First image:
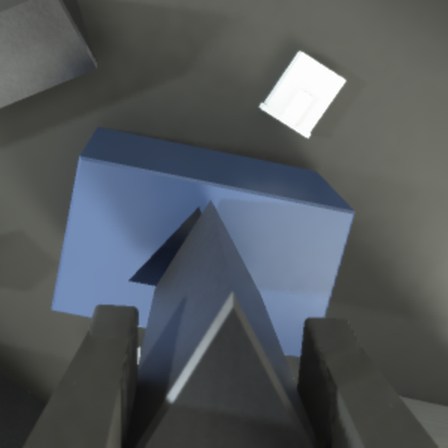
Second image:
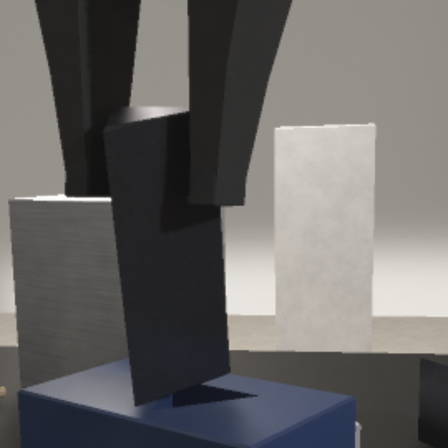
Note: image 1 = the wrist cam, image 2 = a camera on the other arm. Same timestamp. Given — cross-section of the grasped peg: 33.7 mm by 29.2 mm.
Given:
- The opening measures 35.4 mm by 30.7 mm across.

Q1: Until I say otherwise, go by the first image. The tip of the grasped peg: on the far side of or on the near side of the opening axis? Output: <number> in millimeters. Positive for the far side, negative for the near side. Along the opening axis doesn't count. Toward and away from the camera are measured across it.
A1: -3

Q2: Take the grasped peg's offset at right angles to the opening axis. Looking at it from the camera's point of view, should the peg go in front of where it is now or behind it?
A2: behind

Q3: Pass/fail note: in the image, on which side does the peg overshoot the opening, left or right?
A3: Right

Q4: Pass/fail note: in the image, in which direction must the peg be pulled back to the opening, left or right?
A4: Left

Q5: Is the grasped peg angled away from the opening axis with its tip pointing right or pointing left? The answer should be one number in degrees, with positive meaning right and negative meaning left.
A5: 1

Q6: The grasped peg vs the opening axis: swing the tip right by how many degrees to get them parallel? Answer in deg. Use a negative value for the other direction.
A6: -1

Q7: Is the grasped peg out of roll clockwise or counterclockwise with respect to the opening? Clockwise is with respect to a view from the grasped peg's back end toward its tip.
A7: Counterclockwise

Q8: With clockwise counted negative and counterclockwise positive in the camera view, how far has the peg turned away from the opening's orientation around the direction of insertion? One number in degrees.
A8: +10°

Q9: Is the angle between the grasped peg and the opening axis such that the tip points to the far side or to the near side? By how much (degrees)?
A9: 13° to the far side
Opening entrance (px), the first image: [185, 263]
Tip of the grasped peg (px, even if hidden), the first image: [208, 259]
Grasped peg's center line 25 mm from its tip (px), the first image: [212, 288]
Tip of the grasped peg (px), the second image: [168, 379]
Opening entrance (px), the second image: [194, 394]
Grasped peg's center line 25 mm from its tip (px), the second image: [160, 305]
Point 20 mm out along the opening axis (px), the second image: [192, 331]
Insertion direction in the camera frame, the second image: [0.03, 0.98, 0.19]
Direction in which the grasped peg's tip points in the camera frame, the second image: [0.09, 0.91, 0.39]
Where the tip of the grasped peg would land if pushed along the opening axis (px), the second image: [168, 395]
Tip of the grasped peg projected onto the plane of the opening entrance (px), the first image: [207, 252]

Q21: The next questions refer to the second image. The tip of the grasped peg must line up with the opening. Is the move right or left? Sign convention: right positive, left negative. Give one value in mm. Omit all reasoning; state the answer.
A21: 8
